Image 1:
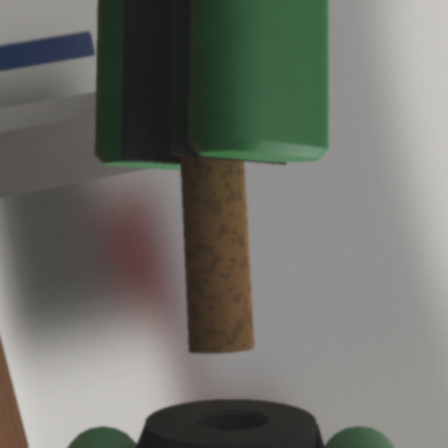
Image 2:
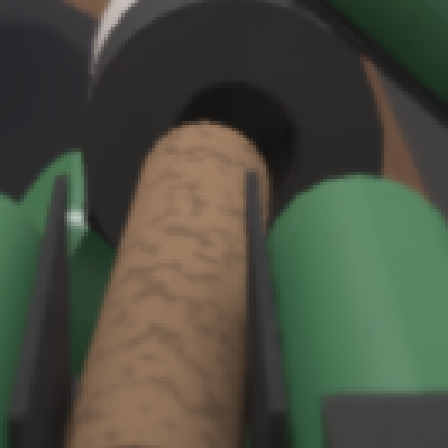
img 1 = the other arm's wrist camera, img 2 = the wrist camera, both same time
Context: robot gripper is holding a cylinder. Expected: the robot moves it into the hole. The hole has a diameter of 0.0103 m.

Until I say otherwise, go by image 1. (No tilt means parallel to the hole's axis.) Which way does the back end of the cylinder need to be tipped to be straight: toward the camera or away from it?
The back end needs to be tipped toward the camera.
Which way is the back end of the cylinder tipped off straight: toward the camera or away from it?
The back end is tipped away from the camera.
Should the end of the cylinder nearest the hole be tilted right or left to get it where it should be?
left
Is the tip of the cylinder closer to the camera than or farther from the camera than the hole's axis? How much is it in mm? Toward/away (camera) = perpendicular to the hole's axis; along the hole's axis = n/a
farther, 2 mm
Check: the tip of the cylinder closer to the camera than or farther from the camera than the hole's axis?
farther
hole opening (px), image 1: [230, 419]
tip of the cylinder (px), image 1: [221, 349]
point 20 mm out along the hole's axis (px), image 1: [230, 282]
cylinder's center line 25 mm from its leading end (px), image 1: [213, 184]
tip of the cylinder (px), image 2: [204, 188]
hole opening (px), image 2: [232, 149]
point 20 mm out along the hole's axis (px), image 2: [241, 242]
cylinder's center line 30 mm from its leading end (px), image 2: [171, 362]
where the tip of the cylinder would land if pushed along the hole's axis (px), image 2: [203, 146]
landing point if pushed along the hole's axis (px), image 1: [221, 415]
